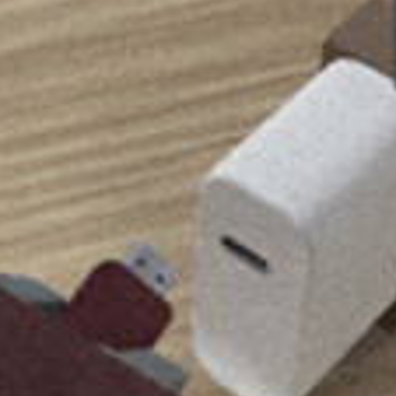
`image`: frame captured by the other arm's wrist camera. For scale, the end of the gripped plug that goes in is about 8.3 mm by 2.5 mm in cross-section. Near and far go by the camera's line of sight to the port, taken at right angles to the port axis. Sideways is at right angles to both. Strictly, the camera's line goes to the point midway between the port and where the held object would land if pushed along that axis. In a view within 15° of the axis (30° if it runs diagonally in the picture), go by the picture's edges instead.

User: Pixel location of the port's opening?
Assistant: (245, 254)
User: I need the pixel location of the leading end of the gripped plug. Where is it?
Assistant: (158, 258)
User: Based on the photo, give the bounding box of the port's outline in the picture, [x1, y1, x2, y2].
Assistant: [222, 236, 269, 273]
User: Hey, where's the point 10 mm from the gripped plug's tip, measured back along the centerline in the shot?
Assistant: (123, 306)
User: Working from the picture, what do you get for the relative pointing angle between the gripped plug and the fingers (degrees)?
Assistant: 47.1
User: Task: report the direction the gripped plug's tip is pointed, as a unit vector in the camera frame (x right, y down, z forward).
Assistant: [0.50, -0.68, 0.53]
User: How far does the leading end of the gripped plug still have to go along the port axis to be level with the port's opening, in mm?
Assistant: 13 mm
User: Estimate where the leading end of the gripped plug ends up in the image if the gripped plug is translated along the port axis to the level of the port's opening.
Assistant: (216, 205)
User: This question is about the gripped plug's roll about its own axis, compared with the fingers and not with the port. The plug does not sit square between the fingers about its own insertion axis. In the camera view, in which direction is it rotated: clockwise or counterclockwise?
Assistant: Clockwise
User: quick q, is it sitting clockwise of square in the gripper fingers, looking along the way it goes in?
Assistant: yes
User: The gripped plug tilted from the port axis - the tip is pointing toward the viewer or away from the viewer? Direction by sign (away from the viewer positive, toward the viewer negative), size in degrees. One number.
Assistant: +4.5
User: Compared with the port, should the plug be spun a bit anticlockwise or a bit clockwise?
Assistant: anticlockwise
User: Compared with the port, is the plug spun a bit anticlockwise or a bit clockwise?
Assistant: clockwise
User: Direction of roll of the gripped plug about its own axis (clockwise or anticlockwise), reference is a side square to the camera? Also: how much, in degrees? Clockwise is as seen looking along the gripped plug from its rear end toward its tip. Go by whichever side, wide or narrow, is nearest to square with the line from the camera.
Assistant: Can't tell exactly from this view: probably between 28.0° clockwise and 1.0° anticlockwise. A closer look or another angle would help.
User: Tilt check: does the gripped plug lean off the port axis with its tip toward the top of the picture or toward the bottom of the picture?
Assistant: up
